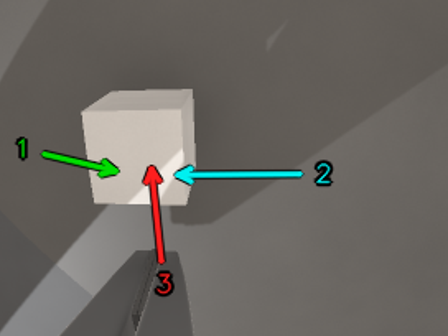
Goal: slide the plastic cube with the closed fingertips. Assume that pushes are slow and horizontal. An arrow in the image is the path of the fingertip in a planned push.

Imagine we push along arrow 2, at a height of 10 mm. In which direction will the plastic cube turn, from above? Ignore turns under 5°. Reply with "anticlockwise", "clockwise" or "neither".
clockwise
